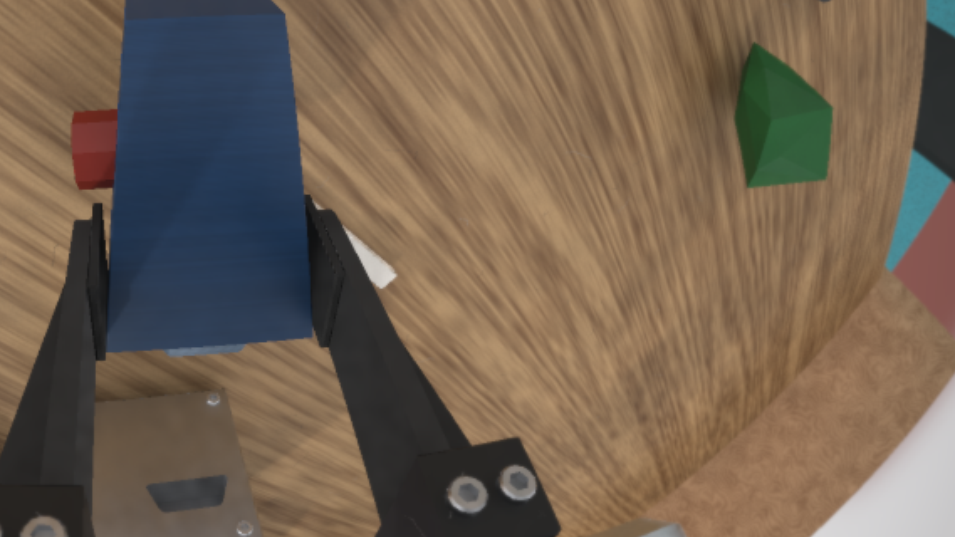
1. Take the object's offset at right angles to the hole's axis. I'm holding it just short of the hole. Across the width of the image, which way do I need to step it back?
To the left.
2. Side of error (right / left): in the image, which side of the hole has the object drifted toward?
Right
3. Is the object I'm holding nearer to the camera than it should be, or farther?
It's farther than it should be.
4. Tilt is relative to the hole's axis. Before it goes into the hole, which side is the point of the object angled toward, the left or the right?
It's angled toward the right.
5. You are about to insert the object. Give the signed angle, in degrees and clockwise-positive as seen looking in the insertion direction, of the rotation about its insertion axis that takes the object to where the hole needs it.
-5°
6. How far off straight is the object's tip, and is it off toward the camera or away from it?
2°, toward the camera
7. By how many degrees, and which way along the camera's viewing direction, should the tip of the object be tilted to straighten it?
2° away from the camera
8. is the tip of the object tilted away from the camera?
no
